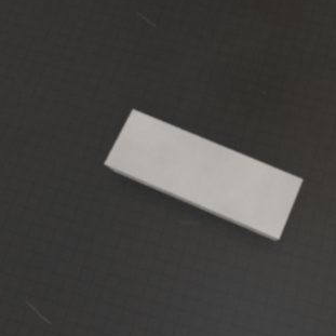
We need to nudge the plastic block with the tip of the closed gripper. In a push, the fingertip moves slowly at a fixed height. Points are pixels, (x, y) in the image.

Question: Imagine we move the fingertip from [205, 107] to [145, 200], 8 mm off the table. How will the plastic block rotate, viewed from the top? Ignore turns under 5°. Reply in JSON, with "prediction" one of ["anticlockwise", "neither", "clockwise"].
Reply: {"prediction": "anticlockwise"}
